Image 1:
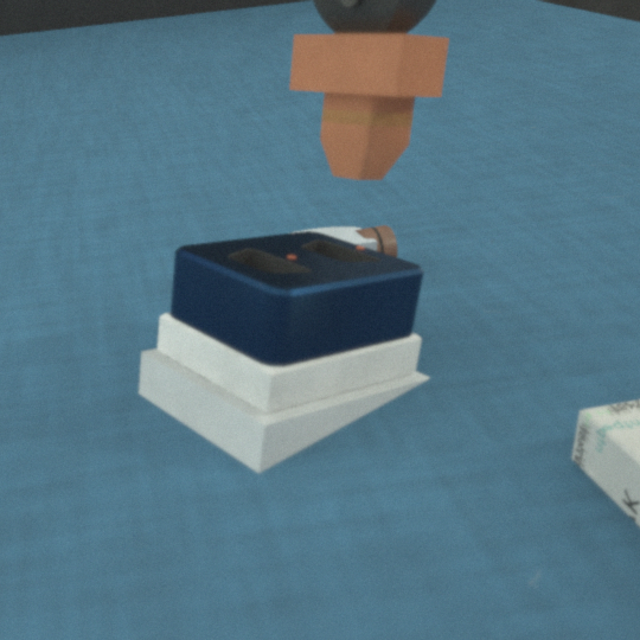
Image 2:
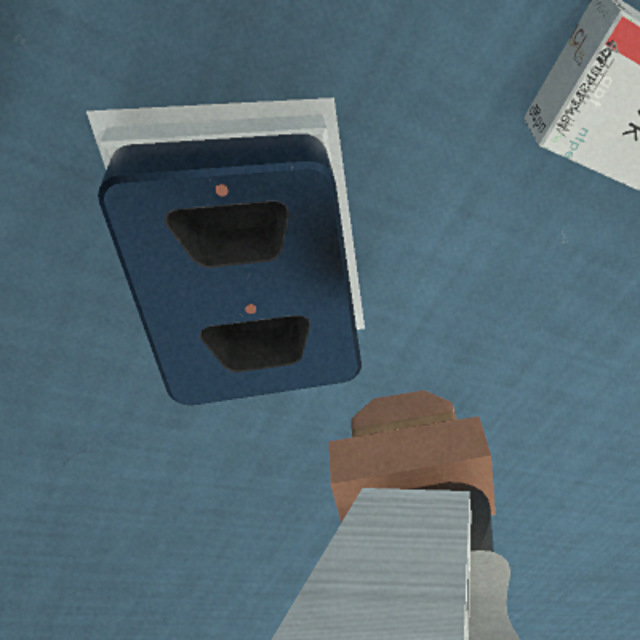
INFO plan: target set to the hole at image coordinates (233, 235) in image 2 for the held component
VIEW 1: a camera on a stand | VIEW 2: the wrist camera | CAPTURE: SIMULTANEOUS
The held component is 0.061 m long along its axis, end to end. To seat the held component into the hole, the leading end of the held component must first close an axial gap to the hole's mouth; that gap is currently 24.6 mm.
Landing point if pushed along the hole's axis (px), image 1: (336, 293)
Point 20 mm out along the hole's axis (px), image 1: (348, 172)
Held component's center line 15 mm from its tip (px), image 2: (409, 454)
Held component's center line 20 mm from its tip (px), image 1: (365, 72)
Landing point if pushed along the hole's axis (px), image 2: (382, 338)
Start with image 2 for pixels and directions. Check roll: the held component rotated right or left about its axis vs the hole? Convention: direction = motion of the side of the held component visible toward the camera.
Left
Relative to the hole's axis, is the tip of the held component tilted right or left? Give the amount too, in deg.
3.6° right
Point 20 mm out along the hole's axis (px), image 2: (232, 285)
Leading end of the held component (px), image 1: (353, 177)
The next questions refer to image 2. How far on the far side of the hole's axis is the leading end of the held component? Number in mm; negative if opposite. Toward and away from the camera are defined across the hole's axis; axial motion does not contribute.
26.6
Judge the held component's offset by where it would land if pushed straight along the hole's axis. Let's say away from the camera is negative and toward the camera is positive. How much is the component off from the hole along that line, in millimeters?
-26.6 mm
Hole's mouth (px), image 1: (336, 251)
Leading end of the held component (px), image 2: (400, 404)
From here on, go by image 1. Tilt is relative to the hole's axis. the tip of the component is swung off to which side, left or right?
right
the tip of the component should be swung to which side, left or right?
left
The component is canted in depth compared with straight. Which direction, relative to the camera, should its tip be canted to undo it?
Away from the camera
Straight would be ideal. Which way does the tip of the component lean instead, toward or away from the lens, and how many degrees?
Toward the lens, 2.5°
